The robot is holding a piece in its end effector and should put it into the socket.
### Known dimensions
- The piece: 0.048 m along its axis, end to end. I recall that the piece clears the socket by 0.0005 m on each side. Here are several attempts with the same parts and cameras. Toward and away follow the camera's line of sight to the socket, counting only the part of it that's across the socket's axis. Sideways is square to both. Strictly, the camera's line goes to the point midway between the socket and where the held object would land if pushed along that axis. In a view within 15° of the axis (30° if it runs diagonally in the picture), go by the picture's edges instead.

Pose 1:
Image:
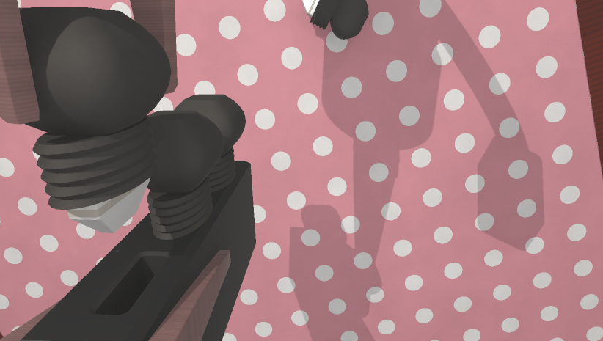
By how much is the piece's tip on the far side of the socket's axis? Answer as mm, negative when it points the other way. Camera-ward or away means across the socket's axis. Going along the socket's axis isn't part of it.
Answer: +0.2

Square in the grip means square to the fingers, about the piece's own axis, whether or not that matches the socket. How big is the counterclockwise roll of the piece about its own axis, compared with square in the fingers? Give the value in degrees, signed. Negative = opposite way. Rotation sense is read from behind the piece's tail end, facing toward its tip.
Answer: +17
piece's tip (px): (120, 221)
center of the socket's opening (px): (134, 278)
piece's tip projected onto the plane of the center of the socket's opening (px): (132, 278)

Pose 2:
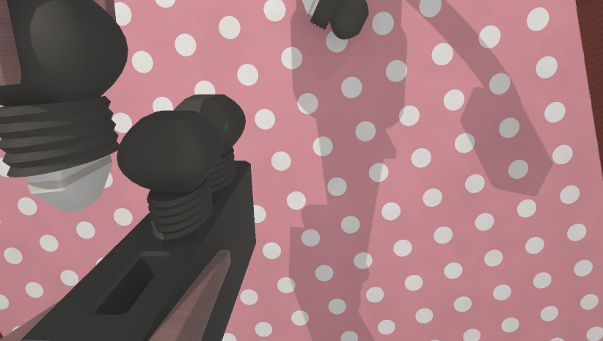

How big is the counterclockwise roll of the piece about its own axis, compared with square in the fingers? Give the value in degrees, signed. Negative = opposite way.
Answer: +6
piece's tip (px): (84, 204)
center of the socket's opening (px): (134, 278)
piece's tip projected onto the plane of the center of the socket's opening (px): (104, 282)

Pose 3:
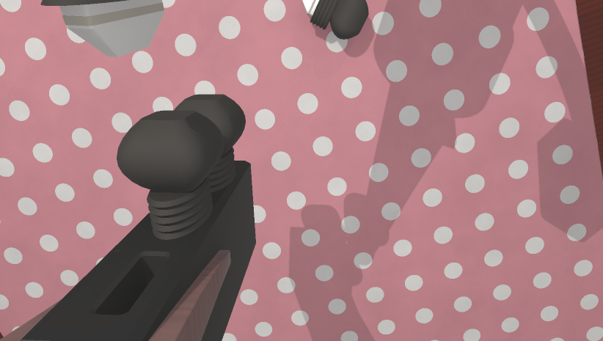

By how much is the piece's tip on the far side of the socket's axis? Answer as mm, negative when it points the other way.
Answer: +7.1
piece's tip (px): (128, 51)
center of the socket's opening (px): (134, 278)
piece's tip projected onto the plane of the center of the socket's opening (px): (165, 256)

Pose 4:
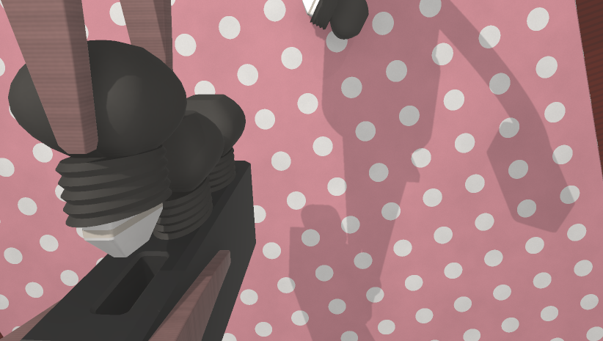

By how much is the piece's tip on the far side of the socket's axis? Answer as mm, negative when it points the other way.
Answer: -2.8

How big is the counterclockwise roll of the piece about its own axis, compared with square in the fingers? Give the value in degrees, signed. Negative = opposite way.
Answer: 0
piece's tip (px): (132, 248)
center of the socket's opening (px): (134, 278)
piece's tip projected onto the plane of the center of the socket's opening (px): (139, 283)

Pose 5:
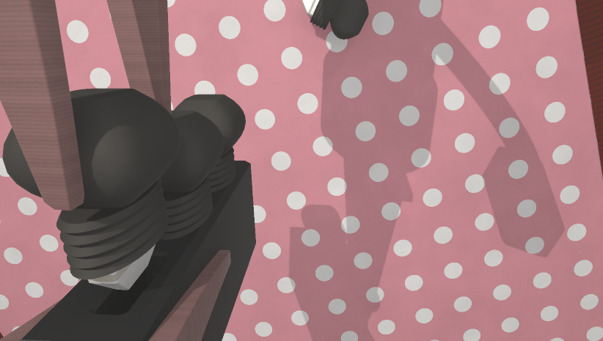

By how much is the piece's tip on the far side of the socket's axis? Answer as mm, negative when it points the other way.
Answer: +0.3

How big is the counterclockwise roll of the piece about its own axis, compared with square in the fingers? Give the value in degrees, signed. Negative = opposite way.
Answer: +5
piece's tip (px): (133, 276)
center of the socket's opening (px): (134, 278)
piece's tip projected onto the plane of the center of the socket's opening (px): (133, 278)

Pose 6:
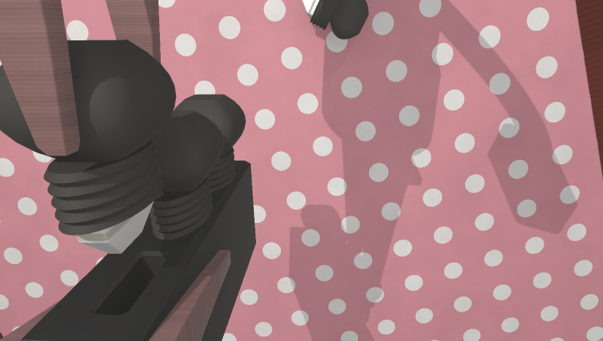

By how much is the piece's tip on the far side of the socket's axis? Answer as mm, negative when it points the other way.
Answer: 0.0

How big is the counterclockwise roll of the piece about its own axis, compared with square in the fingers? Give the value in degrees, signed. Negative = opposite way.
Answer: 0
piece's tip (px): (126, 241)
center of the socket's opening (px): (134, 278)
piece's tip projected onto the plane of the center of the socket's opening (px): (134, 278)

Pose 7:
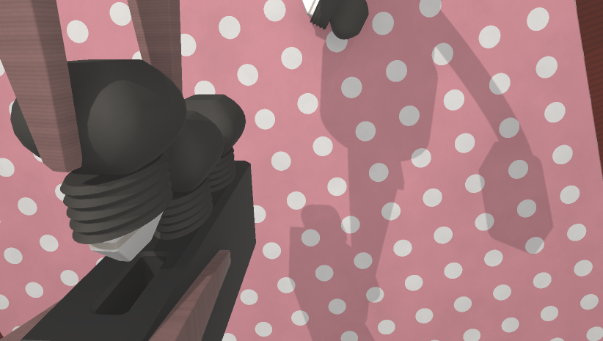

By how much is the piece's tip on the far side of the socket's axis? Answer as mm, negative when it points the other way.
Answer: +2.4

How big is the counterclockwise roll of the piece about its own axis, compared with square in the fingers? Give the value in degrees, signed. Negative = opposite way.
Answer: +8
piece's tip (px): (135, 249)
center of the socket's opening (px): (134, 278)
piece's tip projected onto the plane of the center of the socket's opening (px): (140, 271)

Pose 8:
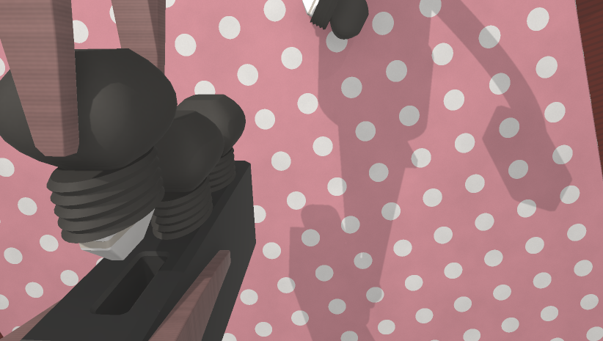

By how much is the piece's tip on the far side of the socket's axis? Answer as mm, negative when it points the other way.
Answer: -0.1

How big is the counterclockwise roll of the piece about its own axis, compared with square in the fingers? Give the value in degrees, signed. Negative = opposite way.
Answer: 0
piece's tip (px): (128, 248)
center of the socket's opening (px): (134, 278)
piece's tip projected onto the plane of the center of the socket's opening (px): (134, 278)
